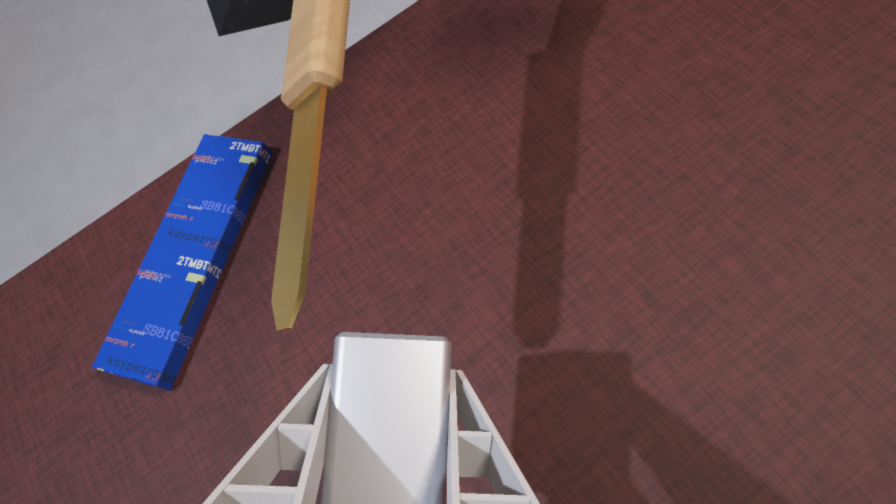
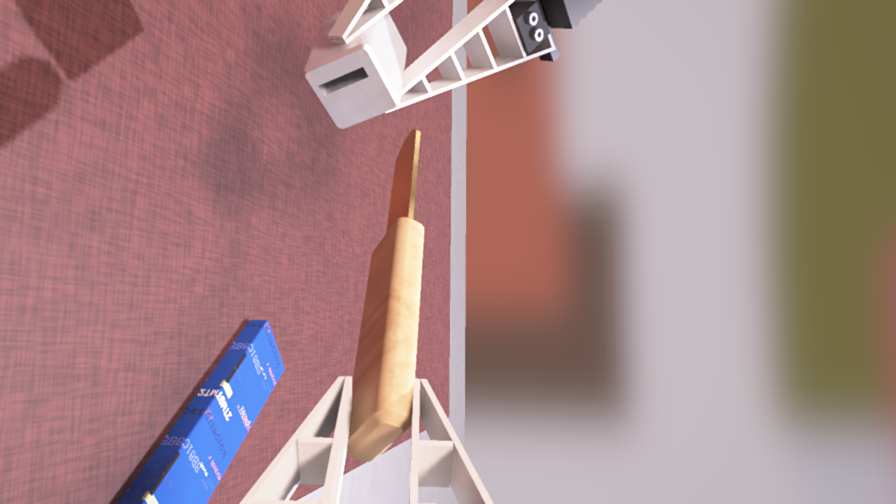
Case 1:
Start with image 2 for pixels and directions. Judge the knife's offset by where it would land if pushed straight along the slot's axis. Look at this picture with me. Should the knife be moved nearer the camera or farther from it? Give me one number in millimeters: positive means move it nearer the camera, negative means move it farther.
+17.1 mm
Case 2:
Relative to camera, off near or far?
Far
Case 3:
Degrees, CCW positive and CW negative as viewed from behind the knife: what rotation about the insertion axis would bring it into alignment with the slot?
-34°
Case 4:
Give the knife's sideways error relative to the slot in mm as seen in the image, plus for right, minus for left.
+28.6 mm
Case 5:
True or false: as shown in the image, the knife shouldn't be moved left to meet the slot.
False
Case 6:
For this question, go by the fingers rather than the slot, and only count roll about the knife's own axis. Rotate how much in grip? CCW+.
+28°
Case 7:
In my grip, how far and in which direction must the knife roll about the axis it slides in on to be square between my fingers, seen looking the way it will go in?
28° counterclockwise
